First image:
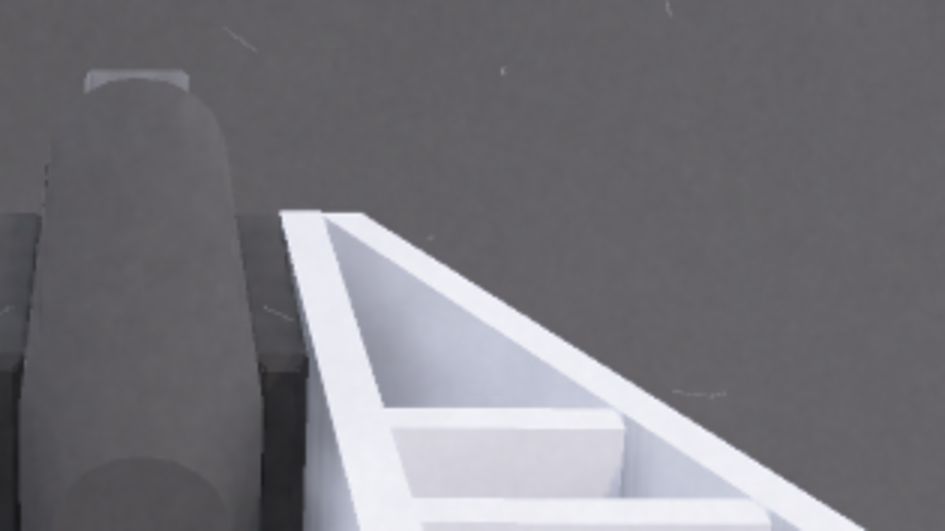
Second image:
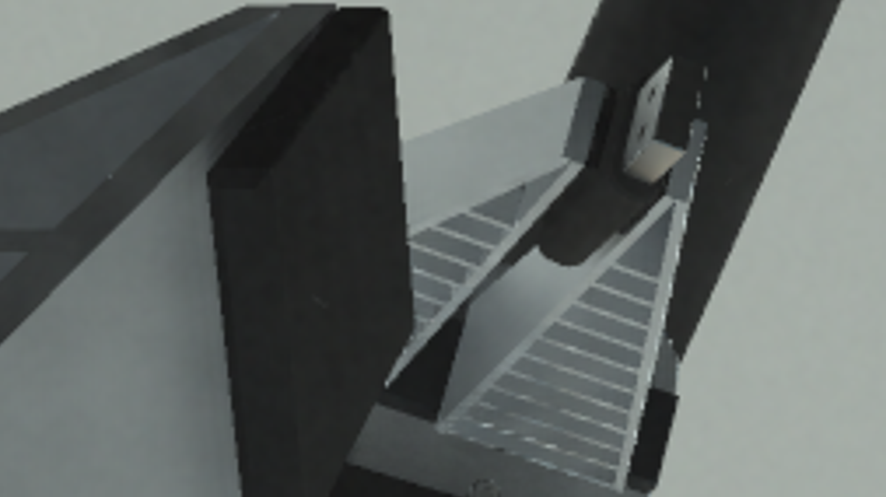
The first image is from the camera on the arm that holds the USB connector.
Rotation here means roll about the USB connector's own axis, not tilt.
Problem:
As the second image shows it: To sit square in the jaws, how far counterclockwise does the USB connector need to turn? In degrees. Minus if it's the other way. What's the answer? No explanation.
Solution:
0
